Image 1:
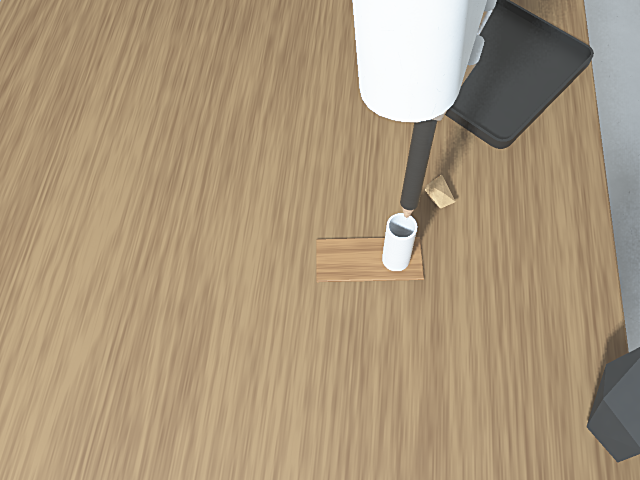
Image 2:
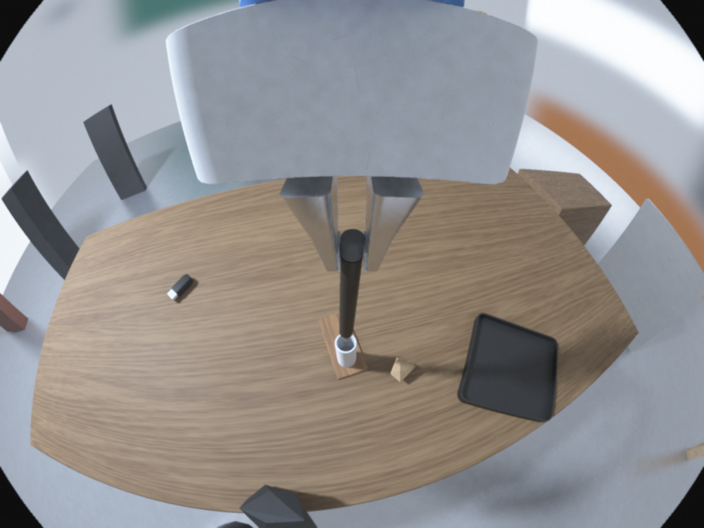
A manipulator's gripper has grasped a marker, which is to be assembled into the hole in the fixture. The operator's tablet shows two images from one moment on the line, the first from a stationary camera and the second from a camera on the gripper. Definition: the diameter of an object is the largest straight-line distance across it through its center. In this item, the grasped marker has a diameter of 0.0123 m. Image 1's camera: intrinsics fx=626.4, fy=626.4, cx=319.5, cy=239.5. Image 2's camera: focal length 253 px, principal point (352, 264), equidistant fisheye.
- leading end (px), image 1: (405, 219)
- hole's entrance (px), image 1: (402, 226)
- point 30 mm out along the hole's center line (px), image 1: (406, 204)
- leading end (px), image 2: (345, 340)
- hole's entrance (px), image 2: (345, 342)
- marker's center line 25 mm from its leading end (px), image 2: (346, 330)
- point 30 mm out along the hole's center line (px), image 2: (345, 330)
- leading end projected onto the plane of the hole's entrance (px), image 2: (345, 344)
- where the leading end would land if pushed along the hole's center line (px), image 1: (404, 226)

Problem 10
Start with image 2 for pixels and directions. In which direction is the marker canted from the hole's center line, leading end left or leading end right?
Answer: left

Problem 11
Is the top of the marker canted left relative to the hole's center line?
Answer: no

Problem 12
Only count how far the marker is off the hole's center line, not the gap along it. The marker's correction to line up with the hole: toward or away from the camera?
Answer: Away

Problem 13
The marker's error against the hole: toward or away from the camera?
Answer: Toward

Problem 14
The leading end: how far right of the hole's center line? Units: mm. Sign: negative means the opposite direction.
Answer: -0.2
